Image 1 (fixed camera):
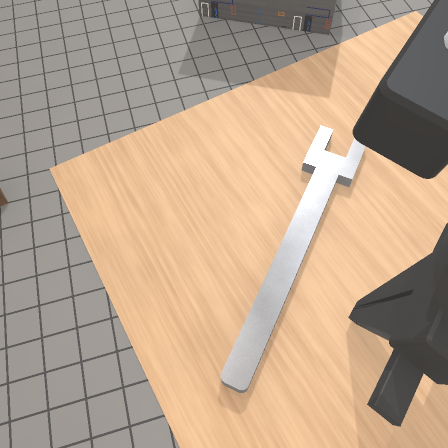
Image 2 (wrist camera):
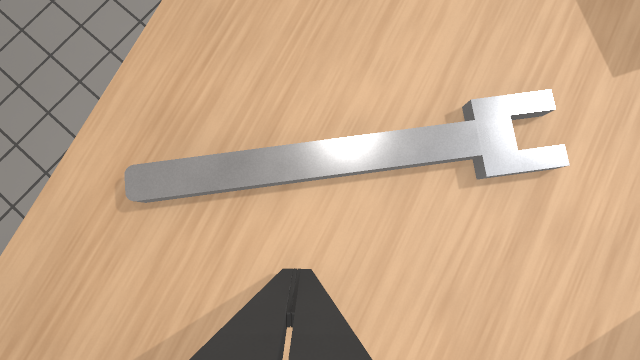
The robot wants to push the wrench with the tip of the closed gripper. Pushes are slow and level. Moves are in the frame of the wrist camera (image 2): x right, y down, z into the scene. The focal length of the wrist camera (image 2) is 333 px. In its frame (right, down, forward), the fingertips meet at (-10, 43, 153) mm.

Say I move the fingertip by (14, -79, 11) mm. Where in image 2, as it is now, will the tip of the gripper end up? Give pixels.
(326, 106)

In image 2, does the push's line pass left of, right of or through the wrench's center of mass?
Left of it

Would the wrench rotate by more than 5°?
Yes

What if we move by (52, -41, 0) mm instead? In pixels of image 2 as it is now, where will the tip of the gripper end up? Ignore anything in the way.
(410, 185)

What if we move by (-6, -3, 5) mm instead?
(285, 265)

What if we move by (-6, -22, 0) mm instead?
(284, 226)
